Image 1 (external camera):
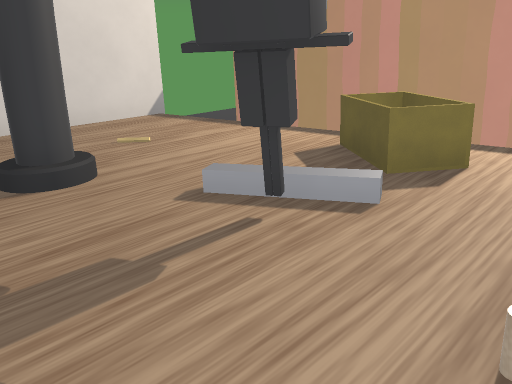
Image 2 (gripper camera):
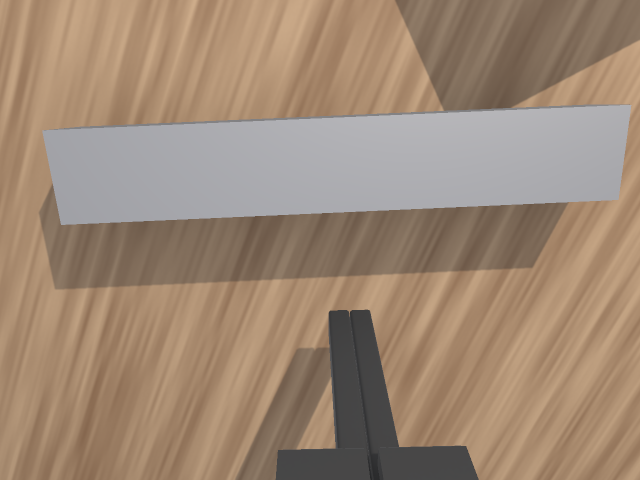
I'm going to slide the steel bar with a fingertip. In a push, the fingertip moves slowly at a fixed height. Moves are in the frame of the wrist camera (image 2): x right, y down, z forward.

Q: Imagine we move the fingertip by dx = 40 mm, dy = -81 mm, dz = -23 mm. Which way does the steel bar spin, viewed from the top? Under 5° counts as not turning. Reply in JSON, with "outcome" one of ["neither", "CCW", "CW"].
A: {"outcome": "CCW"}
